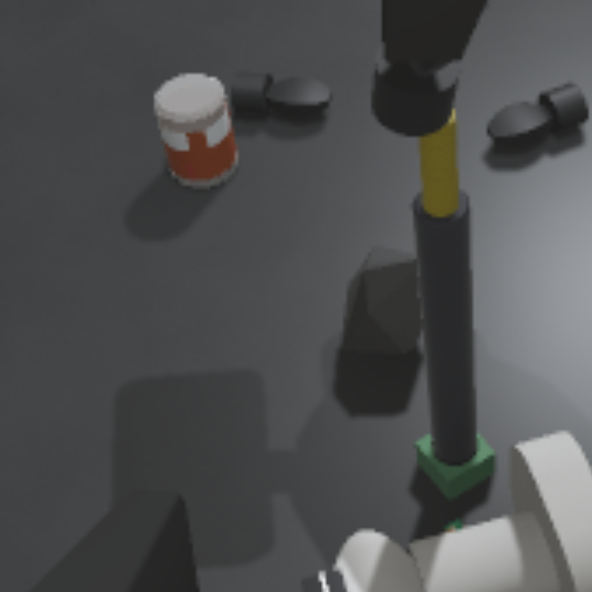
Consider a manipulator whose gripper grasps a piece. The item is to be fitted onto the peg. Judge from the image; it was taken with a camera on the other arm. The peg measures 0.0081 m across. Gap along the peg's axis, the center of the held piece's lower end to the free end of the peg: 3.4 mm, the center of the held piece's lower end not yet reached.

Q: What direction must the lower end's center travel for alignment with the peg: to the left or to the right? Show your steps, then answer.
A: Lower end at (411, 105), peg at (436, 114)
Gap along the axis ≈ 3.4 mm
Pushed straight on, it lands at (412, 118)
Its miss has a component of 24.2 px to the left
Scale that way ≈ 4.83 px/mm
Offset = 24.2 / 4.83 = 5.0 mm
Final answer: Right
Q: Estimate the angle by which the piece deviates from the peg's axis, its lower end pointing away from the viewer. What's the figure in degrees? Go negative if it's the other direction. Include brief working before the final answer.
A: Lower end at (411, 105)
10 mm back along its center line: (416, 72)
If it were straight, that would be at (409, 68)
The difference has a component of 4.3 px toward the viewer
At about 3.2 px/mm, that's 4.3 / 3.2 = 1.3 mm
Its top leans asin(1.3 / 10) = 7° that way, so its lower end points away from the viewer
Final answer: 7
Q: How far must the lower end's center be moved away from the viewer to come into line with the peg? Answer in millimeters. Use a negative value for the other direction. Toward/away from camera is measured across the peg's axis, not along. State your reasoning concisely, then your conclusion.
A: Lower end at (411, 105), peg at (436, 114)
Gap along the axis ≈ 3.4 mm
Pushed straight on, it lands at (412, 118)
Its miss has a component of 2.1 px toward the viewer
Scale that way ≈ 3.23 px/mm
Offset = 2.1 / 3.23 = 0.7 mm
Final answer: 0.7
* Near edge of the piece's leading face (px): (412, 137)
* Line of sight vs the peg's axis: 48 degrees
